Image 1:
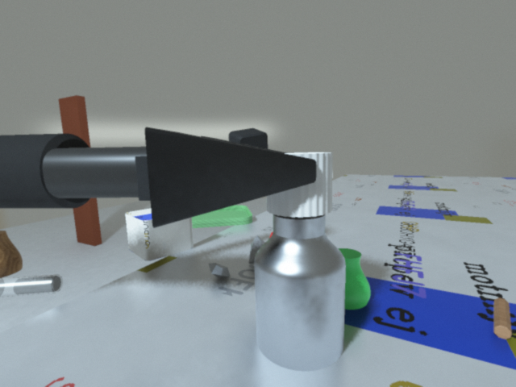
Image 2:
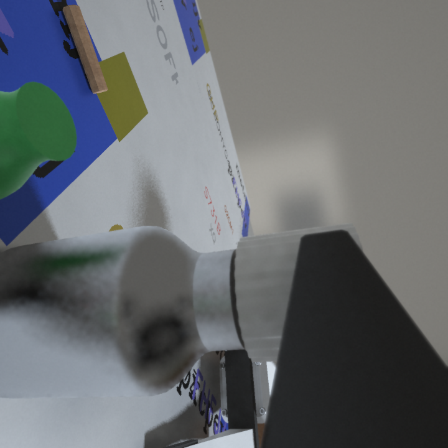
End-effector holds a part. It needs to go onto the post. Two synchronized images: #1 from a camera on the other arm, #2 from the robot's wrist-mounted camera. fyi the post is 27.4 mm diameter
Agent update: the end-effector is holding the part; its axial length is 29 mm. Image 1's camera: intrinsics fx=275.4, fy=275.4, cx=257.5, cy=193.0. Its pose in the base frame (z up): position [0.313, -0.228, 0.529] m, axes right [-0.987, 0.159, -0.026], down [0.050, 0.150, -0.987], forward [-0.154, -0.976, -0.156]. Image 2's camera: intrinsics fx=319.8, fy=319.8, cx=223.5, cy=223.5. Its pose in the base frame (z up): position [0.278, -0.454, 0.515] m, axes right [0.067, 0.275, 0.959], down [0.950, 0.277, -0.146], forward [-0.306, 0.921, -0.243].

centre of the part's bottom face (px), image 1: [298, 209]
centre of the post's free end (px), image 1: [298, 212]
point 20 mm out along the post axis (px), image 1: [298, 174]
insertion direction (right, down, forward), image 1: [0.03, 0.99, 0.16]
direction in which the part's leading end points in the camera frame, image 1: [0.03, 0.99, 0.16]
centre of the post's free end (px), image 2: [244, 296]
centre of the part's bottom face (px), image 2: [249, 296]
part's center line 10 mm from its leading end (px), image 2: [285, 293]
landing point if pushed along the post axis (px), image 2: [244, 297]
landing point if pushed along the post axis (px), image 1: [298, 212]
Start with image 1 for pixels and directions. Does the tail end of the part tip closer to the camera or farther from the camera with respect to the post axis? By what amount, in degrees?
closer, 0.1°
